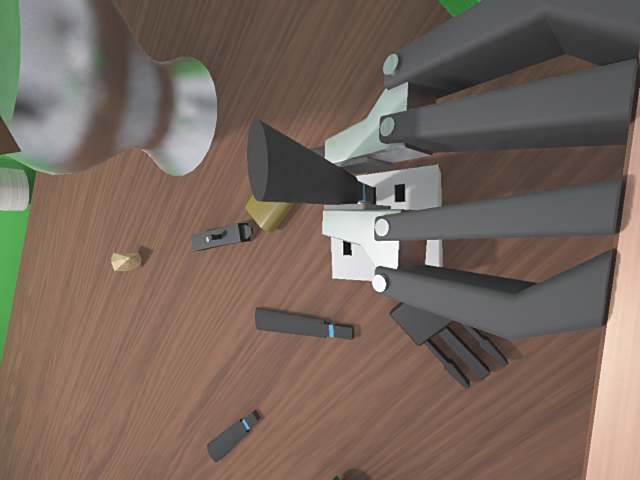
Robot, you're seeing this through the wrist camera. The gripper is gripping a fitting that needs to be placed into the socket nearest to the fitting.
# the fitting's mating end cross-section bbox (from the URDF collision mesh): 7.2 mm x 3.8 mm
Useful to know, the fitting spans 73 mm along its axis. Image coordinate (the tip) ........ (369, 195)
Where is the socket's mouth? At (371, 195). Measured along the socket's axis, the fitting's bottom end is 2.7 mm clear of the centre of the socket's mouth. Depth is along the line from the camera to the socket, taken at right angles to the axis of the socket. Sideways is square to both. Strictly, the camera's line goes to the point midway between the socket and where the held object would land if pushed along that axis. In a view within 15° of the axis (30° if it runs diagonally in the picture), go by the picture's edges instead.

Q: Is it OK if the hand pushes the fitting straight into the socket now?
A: Yes. It's lined up and straight, so push it straight in.
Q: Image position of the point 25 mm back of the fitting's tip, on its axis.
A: (348, 188)
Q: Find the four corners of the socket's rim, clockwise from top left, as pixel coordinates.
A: (366, 188), (375, 187), (376, 204), (366, 204)
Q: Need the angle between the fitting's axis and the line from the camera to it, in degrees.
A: 19
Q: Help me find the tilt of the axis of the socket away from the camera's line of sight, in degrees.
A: 18
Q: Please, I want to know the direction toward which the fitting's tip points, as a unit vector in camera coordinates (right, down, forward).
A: [0.48, -0.06, 0.88]
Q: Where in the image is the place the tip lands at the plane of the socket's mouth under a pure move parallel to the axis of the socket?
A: (371, 196)
